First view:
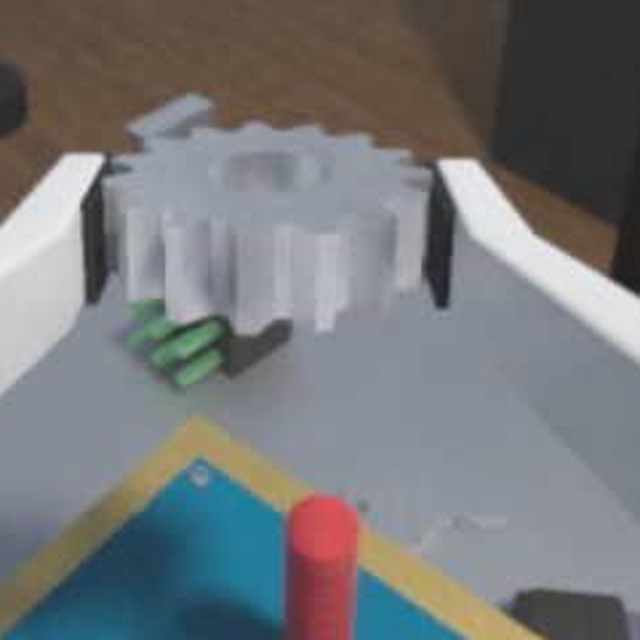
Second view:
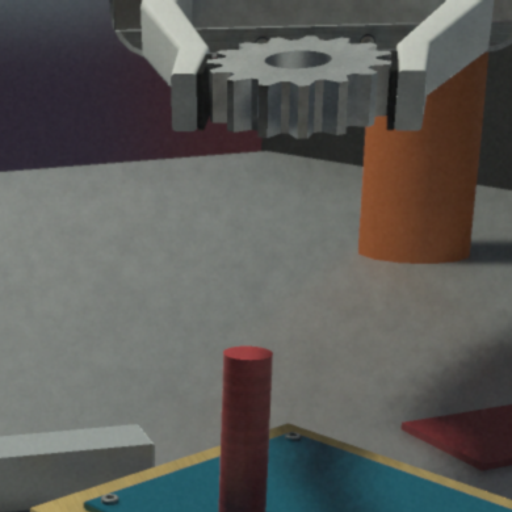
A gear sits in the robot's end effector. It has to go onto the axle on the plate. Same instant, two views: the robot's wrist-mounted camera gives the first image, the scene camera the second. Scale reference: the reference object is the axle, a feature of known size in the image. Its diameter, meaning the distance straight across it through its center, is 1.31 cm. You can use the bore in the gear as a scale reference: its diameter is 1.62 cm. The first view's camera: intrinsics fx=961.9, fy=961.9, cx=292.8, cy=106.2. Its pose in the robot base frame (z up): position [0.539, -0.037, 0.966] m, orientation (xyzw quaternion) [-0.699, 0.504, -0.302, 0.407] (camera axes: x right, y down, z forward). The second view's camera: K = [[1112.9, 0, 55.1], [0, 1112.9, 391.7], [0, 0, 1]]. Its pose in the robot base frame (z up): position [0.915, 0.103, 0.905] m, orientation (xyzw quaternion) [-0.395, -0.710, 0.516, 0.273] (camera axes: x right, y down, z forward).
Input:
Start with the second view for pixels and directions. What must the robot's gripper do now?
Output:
Swing the gear's back end 13° further from the camera, pivoting on its leading end. Move the gear 9.7 mm to the left and 3.8 mm nearer to the camera. Then push it straight on.
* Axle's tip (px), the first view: [322, 526]
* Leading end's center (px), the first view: [267, 255]
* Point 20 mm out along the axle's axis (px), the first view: [325, 446]
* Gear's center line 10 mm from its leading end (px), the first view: [268, 187]
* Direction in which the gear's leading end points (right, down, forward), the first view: [-0.02, 0.96, 0.28]
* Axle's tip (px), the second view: [248, 352]
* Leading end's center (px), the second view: [296, 109]
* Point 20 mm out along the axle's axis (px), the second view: [250, 279]
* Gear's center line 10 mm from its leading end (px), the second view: [297, 69]
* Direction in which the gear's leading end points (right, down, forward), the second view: [0.08, 0.85, 0.52]
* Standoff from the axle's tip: 62.9 mm
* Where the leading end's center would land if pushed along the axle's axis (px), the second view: [284, 350]
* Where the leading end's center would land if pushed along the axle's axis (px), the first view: [268, 548]
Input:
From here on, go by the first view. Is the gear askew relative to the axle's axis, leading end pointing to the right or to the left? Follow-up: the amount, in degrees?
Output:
0°
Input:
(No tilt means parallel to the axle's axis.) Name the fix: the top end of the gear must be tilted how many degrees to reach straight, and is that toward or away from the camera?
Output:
13 degrees toward the camera
